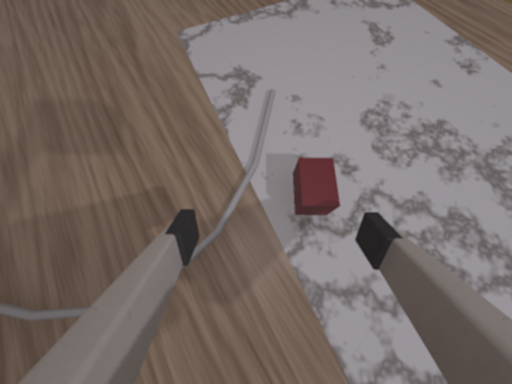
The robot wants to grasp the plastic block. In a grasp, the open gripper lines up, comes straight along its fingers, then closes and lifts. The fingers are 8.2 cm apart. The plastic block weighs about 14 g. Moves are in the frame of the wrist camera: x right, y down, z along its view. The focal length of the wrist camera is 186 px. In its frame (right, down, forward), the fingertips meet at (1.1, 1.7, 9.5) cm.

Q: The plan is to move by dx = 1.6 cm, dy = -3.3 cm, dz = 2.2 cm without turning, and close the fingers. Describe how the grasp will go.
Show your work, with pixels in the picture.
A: Open fingertips: (234, 166) and (365, 167)
Their height above the table: 2.1 cm
Way in: clear.
The fingers overlap it by 1.2 cm from their tips.
Width at the pads: 2.1 cm
Once gripped, the pads press on it head-on.
Weight: about 14 g
Center of mass: (313, 187)
The pads can hold that.
Answer: It's held firmly, and lifts cleanly.

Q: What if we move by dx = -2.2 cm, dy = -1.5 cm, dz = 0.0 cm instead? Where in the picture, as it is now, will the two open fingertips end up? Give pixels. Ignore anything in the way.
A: (154, 193) and (314, 196)

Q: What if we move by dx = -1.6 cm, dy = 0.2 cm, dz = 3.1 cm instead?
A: (188, 219) and (309, 221)

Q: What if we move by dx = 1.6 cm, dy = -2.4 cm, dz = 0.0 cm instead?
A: (228, 176) and (390, 178)

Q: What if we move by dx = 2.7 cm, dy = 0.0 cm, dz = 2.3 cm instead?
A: (251, 217) and (382, 219)
